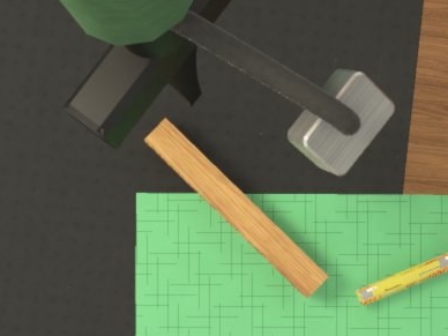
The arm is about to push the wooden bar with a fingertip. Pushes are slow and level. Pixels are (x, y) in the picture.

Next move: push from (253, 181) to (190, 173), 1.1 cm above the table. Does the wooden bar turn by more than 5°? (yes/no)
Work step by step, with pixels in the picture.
In the picture, it goes mostly left.
The center of mass is at (235, 207).
The push's line passes above the center of mass.
Pushing left, above the center of mass, turns it counterclockwise.
Answer: yes
